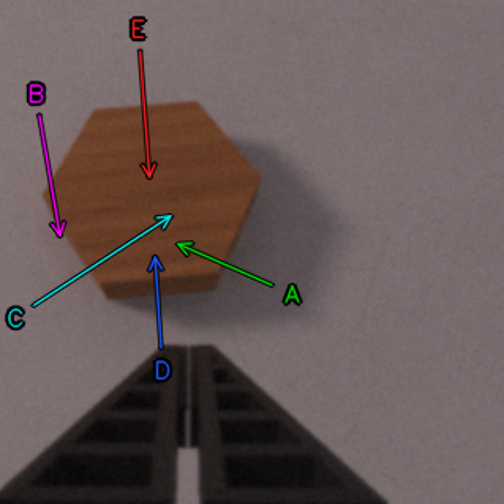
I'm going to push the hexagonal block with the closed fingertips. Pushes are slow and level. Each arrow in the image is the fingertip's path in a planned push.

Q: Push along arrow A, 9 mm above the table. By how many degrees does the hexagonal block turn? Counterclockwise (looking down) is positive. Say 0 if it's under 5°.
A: -15
